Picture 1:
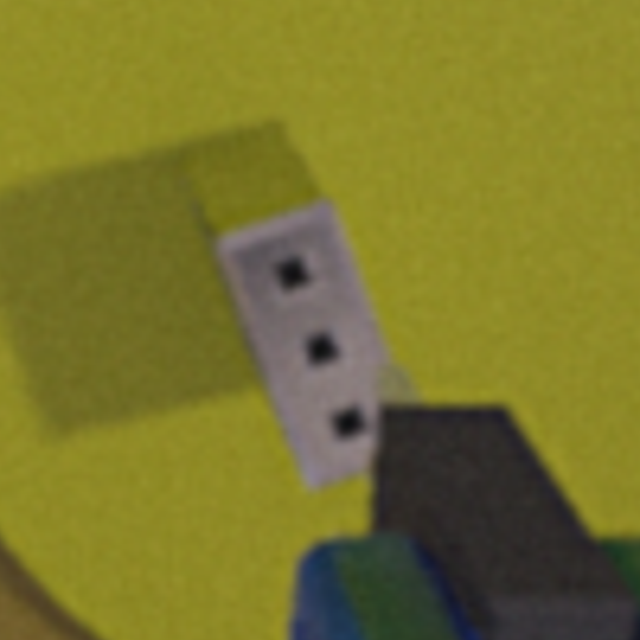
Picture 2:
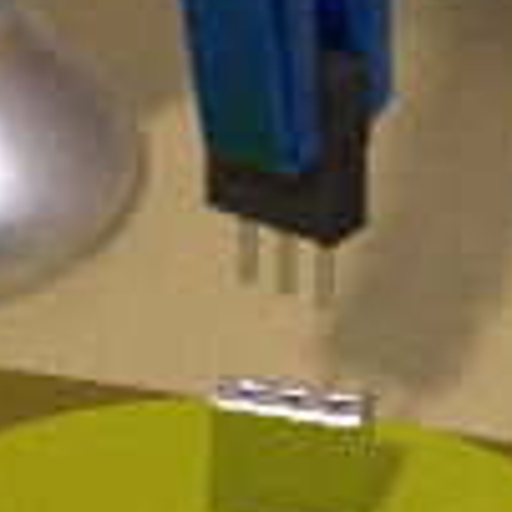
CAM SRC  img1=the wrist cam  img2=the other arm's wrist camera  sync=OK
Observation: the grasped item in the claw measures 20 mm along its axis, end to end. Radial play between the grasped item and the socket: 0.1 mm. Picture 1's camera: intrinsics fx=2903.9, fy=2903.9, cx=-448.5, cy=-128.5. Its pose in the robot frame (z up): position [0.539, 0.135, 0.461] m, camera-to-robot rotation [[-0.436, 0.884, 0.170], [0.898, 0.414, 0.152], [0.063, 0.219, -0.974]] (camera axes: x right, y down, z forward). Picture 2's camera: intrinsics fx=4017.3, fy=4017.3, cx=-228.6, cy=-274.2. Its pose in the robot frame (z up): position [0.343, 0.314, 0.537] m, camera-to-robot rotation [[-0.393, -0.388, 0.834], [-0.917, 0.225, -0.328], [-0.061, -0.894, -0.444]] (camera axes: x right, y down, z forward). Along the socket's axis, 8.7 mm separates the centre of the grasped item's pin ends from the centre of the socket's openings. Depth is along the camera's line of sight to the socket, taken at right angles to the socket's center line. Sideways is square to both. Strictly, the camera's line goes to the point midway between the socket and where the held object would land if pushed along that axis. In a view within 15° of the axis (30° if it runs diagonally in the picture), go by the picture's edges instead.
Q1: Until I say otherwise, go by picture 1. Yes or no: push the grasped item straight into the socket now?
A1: No. Roll the grasped item 22° anticlockwise, as seen from its tail end. Shift the grasped item 0.7 mm toward the viewer. Then guide it straight in.
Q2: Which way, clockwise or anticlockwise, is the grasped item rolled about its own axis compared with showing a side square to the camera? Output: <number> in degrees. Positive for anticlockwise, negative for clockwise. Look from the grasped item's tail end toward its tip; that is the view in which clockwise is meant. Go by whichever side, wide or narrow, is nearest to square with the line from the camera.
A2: -30
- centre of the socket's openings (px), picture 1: (322, 352)
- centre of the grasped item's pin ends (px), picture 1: (380, 464)
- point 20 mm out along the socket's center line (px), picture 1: (455, 600)
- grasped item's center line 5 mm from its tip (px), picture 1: (415, 529)
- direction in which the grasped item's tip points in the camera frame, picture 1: [0.02, -0.27, 0.96]
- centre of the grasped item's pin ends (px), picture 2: (286, 293)
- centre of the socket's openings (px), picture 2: (292, 395)
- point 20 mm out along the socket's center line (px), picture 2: (297, 160)
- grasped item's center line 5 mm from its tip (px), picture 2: (286, 234)
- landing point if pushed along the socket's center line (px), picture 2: (284, 394)
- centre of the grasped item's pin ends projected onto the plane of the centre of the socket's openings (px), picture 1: (328, 366)
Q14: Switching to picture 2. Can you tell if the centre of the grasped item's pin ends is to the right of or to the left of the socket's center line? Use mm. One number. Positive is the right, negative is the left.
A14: -0.6
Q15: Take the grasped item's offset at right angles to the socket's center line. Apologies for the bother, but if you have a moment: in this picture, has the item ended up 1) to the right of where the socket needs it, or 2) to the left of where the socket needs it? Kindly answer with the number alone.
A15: 2
